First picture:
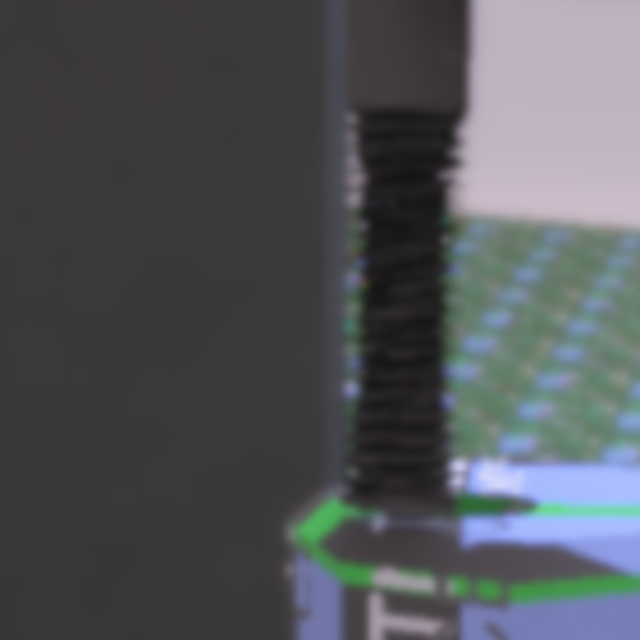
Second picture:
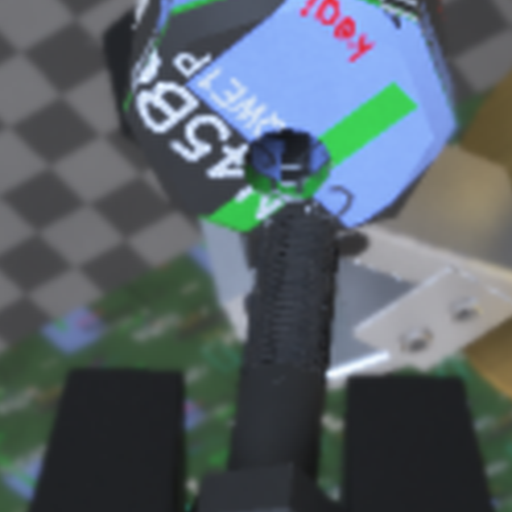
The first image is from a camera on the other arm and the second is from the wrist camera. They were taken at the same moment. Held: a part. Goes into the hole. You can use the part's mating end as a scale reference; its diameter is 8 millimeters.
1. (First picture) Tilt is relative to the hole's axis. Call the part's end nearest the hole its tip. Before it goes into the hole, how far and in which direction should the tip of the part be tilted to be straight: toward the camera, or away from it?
7° away from the camera
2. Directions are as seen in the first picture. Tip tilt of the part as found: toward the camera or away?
As found, the tip is tilted 7° toward the camera.
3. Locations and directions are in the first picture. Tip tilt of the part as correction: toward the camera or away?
As correction, the tip should be tilted 7° away from the camera.
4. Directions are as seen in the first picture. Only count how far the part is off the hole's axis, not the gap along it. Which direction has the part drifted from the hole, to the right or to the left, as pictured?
It has drifted to the left.
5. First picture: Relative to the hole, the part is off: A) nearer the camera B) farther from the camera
A
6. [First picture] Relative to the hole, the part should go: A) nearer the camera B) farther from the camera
B
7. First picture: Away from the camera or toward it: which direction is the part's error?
Toward the camera.
